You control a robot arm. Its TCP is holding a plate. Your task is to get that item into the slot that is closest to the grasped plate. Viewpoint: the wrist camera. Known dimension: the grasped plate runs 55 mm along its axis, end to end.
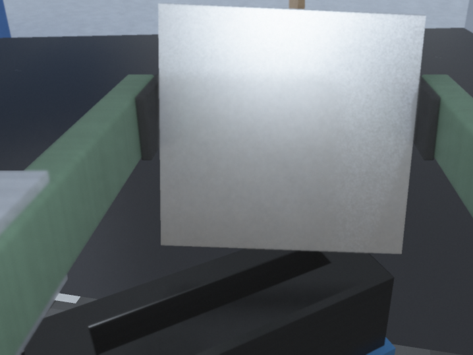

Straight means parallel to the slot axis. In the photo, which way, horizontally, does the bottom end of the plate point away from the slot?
Left
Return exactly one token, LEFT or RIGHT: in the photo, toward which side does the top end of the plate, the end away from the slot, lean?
RIGHT
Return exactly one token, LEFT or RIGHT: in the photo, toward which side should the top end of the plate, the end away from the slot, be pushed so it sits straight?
LEFT
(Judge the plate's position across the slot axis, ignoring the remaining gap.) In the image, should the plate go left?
Yes
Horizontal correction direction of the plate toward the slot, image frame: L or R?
L
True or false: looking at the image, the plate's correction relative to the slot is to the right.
False
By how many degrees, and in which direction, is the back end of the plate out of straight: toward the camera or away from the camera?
13°, away from the camera
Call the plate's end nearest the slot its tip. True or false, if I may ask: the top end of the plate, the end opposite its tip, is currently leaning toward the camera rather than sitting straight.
False
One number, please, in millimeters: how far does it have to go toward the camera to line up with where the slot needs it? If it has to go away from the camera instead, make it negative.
+5.6 mm
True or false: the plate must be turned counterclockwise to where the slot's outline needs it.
True
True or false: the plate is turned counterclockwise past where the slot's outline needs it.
False
